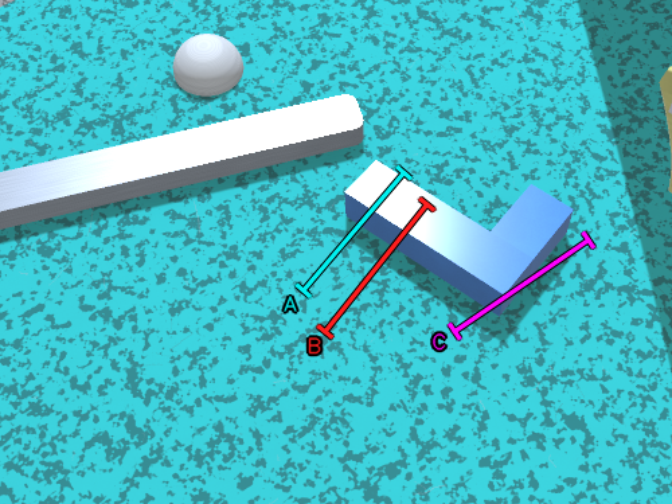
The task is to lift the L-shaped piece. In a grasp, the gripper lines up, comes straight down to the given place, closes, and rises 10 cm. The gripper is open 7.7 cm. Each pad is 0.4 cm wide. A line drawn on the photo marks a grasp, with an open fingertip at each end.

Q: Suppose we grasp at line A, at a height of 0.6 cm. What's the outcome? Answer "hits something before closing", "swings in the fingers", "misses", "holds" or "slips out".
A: holds
